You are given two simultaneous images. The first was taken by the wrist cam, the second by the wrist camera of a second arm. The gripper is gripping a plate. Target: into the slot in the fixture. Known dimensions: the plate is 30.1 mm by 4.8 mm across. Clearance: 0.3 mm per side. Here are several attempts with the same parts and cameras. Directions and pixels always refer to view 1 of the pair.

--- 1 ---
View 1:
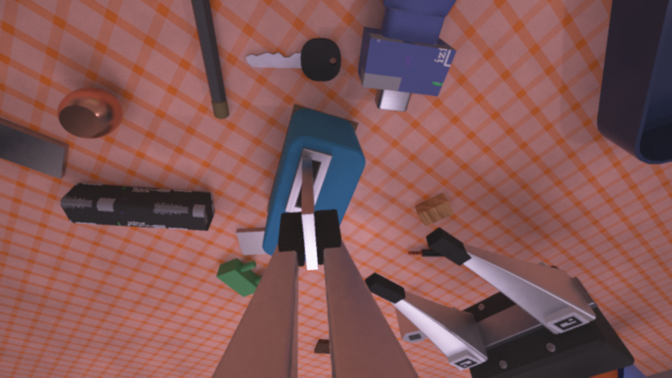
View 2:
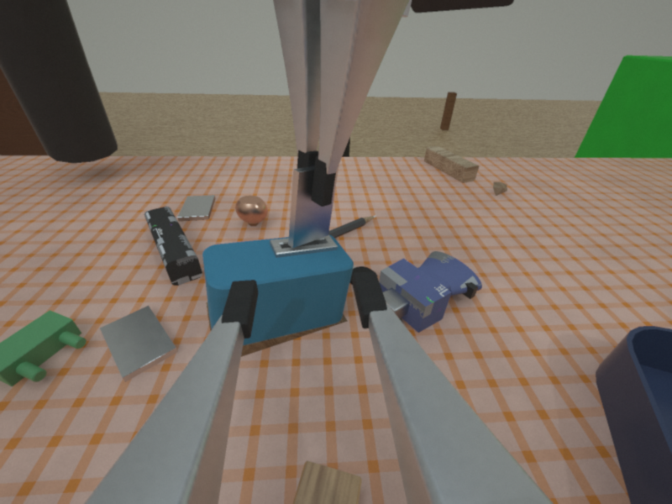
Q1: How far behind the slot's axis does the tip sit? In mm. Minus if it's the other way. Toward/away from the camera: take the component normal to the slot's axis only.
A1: -3.1
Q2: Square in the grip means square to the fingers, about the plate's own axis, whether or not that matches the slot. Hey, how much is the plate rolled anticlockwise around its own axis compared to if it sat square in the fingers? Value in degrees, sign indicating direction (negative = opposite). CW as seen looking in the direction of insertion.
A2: 0
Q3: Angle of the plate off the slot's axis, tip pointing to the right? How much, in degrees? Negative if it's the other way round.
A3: 0
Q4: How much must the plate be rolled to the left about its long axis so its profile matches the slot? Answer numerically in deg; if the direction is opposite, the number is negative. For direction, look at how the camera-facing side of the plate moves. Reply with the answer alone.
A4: -19
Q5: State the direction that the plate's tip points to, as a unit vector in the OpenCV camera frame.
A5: [-0.10, -0.53, 0.84]

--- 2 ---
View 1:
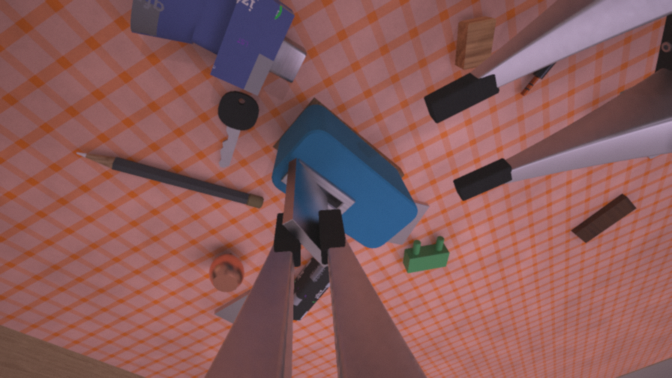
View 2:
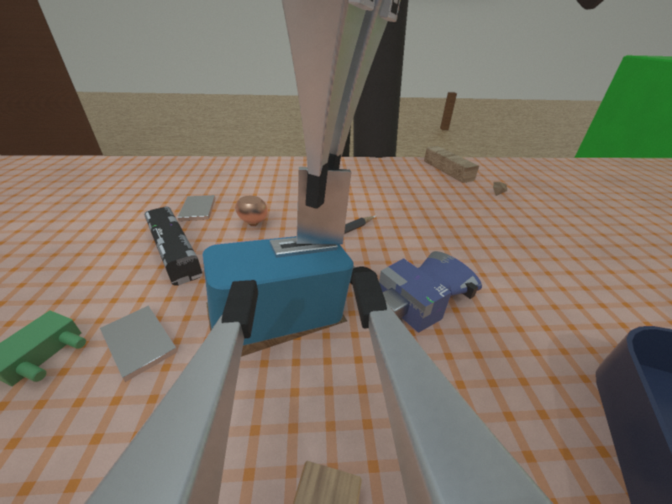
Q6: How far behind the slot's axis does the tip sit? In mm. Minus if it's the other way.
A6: -8.3
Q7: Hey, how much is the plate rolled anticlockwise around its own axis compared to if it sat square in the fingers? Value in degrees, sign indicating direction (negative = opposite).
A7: 30
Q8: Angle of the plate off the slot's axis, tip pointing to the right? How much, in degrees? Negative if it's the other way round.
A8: 0
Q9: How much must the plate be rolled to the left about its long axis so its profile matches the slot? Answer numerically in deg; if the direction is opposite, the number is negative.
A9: 17
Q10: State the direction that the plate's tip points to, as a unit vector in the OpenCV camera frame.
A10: [-0.09, -0.56, 0.82]

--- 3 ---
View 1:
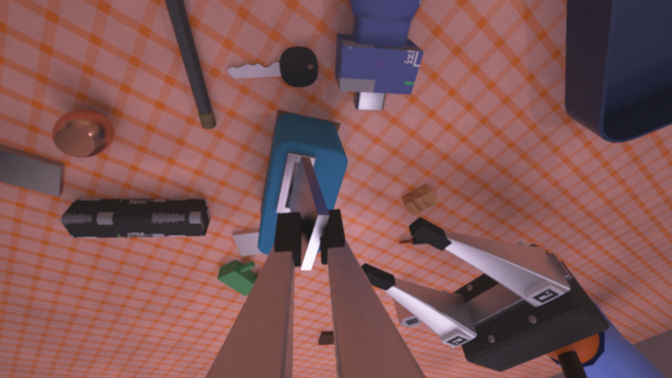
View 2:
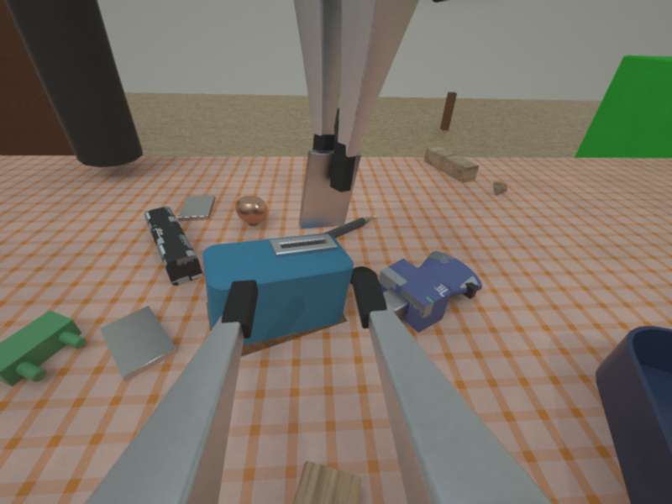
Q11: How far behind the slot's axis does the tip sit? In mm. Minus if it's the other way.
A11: -10.8
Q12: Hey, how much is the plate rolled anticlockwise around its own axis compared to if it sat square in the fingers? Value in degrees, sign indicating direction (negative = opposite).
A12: -18
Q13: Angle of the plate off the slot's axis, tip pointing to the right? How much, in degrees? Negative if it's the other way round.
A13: -5
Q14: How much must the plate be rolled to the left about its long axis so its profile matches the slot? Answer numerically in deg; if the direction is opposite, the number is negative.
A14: 1
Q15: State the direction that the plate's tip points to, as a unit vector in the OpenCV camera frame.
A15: [-0.24, -0.54, 0.81]
